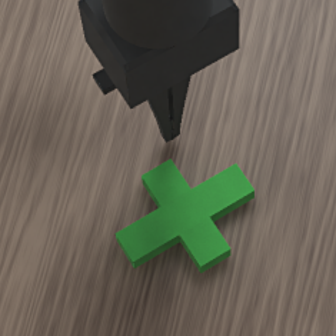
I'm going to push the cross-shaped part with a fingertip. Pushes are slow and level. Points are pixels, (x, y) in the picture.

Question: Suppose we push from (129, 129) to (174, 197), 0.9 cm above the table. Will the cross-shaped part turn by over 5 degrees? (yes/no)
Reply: no
